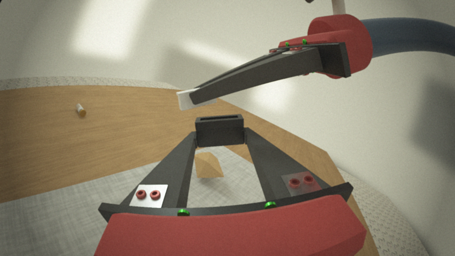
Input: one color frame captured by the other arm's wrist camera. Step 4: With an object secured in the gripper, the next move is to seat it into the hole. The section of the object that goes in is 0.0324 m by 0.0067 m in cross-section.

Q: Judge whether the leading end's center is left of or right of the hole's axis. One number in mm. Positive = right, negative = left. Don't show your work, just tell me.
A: -17
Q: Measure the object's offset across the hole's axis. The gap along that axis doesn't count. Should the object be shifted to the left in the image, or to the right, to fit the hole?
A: It should be shifted to the right.
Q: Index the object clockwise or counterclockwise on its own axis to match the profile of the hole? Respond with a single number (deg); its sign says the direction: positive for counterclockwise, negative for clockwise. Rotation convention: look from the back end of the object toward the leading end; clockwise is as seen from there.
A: -29
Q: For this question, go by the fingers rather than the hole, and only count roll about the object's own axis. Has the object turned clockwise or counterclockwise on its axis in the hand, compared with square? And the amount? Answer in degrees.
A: 29° counterclockwise
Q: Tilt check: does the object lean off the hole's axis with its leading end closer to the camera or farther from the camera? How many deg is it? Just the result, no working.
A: 4° farther
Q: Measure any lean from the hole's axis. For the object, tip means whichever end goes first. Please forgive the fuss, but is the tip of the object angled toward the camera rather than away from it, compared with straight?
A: No
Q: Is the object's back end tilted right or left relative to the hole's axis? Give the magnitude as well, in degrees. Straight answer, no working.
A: 0°
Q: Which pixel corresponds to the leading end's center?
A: (198, 105)
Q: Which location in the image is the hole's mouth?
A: (219, 117)
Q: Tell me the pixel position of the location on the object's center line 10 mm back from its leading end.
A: (197, 94)
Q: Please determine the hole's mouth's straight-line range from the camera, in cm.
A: 14.3 cm
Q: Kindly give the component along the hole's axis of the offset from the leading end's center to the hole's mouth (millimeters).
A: 12
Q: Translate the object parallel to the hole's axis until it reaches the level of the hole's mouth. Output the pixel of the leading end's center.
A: (200, 119)
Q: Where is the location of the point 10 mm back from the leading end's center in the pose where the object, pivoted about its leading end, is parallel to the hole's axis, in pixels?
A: (197, 94)
